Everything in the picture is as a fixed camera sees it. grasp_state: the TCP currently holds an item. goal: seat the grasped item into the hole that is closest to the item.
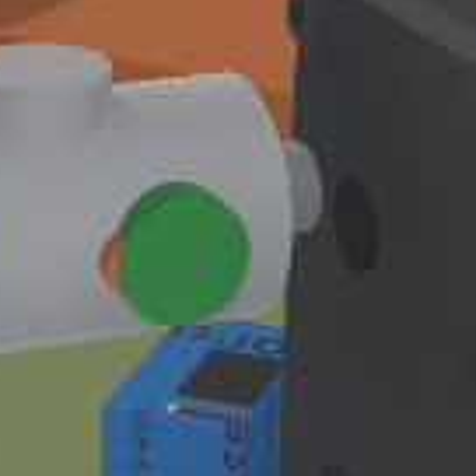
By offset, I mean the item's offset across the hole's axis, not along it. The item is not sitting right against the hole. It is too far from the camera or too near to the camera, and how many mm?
Too near to the camera, by 6 mm.
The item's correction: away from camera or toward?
Away from the camera.
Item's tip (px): [302, 186]
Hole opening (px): [355, 226]
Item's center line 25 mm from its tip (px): [20, 221]
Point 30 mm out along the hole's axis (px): [29, 269]
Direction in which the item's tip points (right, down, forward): [0.95, -0.10, 0.31]
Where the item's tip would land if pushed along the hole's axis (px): [379, 176]
